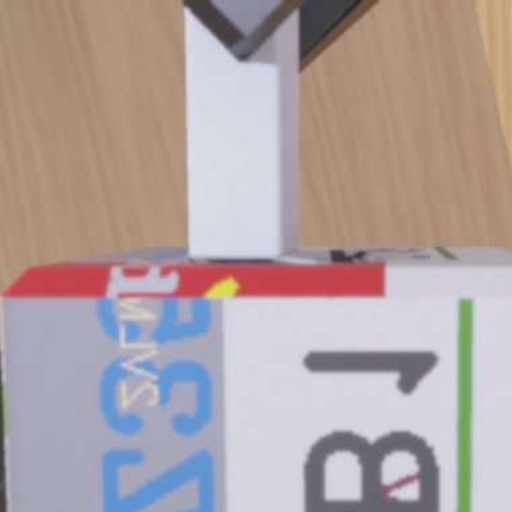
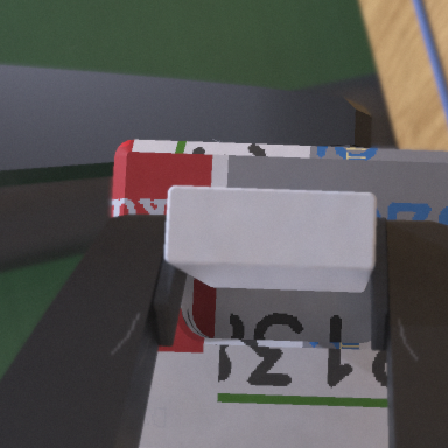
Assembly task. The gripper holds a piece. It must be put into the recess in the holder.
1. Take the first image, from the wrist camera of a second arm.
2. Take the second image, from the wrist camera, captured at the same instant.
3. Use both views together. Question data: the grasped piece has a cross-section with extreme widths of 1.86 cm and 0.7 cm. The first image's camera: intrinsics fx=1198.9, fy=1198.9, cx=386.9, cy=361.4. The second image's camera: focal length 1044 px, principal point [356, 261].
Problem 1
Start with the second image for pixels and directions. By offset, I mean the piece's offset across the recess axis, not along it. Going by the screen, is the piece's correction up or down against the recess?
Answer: The correction is down on the screen.
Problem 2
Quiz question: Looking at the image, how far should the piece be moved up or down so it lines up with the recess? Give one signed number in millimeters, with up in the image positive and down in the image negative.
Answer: -3.0 mm
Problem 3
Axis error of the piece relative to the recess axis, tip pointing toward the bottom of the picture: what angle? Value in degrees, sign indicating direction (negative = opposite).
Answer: 0
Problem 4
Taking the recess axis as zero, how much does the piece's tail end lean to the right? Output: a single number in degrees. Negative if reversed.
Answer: 0
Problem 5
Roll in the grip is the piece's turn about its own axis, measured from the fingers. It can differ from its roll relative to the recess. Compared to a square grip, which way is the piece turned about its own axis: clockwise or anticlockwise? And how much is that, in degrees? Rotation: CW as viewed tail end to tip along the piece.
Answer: Clockwise, 1 degree
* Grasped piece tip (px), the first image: [249, 253]
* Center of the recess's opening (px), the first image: [285, 255]
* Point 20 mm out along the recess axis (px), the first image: [282, 4]
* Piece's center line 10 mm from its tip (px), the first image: [248, 129]
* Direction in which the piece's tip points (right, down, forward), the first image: [0.00, 0.99, 0.13]
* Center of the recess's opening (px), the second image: [286, 285]
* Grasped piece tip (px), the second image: [287, 260]
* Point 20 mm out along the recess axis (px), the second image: [275, 270]
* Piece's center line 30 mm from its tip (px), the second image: [271, 229]
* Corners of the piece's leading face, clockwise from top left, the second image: [210, 228], [367, 234], [365, 292], [207, 287]
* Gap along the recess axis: 0.2 mm
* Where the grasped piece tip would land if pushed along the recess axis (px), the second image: [287, 260]
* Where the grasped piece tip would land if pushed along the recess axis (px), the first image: [249, 255]
